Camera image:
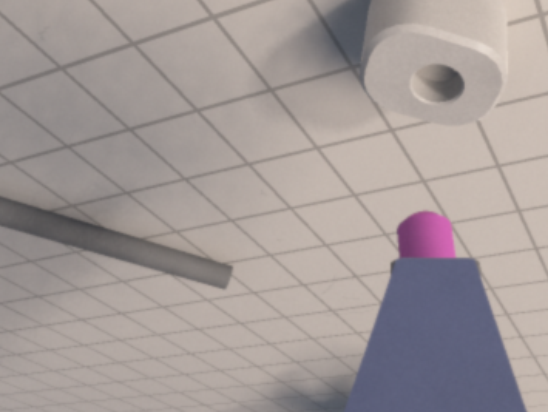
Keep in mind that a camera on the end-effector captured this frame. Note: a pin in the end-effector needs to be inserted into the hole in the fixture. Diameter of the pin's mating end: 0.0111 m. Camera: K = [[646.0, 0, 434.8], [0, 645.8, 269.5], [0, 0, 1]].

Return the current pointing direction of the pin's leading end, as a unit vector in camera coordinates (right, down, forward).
[-0.11, -0.87, 0.48]

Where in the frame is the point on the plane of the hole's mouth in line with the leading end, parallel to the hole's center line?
[433, 70]

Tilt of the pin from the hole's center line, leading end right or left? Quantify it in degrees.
Left, 9 deg

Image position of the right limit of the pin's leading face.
[440, 219]

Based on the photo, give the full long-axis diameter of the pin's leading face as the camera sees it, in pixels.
36 px

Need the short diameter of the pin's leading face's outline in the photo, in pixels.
19 px

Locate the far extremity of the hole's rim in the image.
[435, 103]

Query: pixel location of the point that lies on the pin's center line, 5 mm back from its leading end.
[425, 241]

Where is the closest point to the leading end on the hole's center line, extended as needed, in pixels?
[427, 234]

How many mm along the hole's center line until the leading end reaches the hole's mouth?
43.4 mm

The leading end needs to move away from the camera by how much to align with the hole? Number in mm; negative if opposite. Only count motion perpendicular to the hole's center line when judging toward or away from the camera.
4.8

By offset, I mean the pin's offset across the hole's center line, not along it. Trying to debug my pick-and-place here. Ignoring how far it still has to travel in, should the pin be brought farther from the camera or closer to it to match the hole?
Farther

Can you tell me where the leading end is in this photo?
[423, 221]

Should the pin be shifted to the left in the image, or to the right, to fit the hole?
It should be shifted to the right.
